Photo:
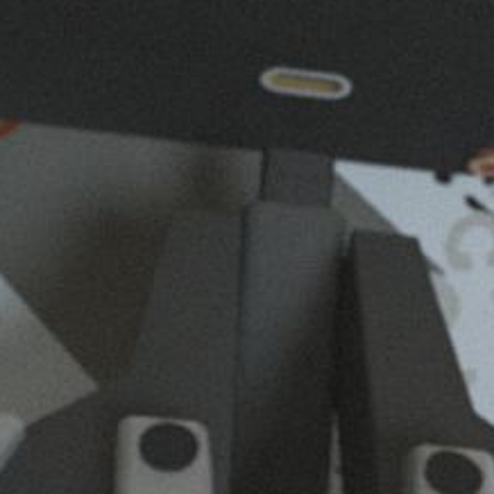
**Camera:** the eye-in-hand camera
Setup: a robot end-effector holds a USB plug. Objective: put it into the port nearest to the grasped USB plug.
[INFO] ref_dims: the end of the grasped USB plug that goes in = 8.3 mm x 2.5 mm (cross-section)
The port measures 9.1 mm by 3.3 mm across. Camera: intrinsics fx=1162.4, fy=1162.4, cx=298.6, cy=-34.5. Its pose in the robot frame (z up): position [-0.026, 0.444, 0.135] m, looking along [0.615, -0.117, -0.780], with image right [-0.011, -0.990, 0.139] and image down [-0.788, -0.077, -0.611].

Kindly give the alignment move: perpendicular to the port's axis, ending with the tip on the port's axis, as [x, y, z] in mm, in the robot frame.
[0.0, -0.3, -0.7]

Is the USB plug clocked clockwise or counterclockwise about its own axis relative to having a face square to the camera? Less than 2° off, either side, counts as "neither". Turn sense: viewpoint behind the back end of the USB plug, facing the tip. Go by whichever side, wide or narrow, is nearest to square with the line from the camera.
clockwise

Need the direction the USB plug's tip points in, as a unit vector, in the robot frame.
[0.99, -0.08, 0.14]

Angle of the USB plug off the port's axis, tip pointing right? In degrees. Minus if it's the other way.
+1

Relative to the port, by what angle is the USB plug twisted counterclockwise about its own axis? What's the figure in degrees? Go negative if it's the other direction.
0

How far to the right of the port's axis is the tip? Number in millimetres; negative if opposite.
-0.3

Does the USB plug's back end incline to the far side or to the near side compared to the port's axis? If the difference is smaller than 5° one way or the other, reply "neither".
far side

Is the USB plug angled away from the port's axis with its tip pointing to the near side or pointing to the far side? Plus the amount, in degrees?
near side, 8°

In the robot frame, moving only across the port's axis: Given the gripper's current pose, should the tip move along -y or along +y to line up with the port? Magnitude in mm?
-y, 0.3 mm
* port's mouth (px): (306, 83)
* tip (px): (299, 153)
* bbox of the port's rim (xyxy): [268, 72, 344, 93]
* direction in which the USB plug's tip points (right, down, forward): [0.08, -0.86, 0.51]
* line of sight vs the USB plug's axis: 69°
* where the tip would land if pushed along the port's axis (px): (304, 79)
